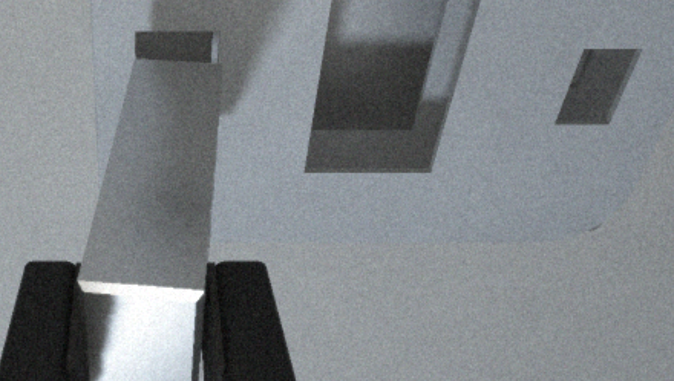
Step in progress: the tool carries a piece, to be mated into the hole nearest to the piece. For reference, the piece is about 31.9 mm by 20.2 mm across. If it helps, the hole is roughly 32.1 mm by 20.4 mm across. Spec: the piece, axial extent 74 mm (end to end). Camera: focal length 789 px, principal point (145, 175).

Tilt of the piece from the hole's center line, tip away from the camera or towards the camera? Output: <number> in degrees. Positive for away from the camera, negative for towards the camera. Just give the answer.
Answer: +1
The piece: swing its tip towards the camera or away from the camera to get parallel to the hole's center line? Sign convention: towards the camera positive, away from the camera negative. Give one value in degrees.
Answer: +1
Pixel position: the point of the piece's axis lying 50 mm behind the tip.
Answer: (154, 259)
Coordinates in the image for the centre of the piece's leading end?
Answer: (177, 116)
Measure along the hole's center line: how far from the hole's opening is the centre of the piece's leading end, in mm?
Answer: 11 mm
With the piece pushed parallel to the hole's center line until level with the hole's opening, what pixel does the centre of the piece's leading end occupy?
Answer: (176, 92)
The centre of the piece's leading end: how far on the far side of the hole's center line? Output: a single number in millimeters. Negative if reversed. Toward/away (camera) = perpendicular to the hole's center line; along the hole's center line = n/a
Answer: +1
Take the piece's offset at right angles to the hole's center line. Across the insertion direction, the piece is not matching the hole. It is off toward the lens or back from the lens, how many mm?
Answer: Back from the lens, 1 mm.
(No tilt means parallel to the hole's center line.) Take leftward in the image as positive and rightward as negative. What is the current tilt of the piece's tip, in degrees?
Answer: -7°
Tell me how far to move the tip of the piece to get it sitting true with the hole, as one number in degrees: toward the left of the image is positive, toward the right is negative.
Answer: 7°
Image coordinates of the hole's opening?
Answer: (176, 88)
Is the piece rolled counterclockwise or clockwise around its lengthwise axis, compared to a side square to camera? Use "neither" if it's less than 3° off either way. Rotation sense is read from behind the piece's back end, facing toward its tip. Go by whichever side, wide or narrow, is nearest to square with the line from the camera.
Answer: Counterclockwise
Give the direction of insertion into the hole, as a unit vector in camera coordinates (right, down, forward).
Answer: [0.00, -0.62, 0.78]
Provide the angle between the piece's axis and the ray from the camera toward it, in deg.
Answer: 34°
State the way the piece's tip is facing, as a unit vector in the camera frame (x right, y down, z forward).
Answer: [0.12, -0.61, 0.78]
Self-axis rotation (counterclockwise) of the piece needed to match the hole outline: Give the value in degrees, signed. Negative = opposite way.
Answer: 0
